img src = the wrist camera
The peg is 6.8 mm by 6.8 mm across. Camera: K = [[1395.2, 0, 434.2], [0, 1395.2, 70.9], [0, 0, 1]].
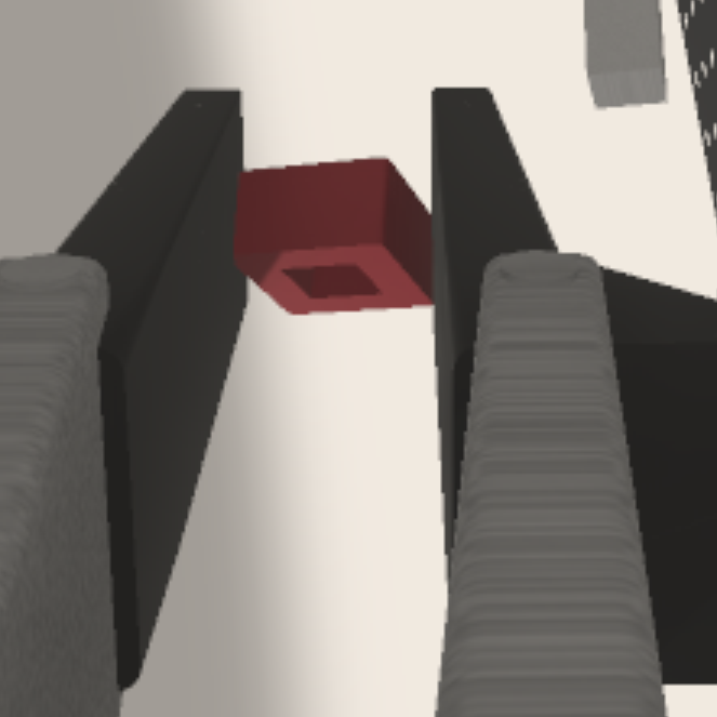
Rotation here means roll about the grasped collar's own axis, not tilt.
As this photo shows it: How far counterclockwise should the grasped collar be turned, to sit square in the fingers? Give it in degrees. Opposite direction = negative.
-19
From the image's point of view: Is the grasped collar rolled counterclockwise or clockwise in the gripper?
counterclockwise
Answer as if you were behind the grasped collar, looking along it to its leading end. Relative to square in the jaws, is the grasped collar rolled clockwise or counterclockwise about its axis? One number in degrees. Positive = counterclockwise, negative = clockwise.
+19
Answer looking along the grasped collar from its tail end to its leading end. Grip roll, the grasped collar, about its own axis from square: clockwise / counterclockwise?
counterclockwise
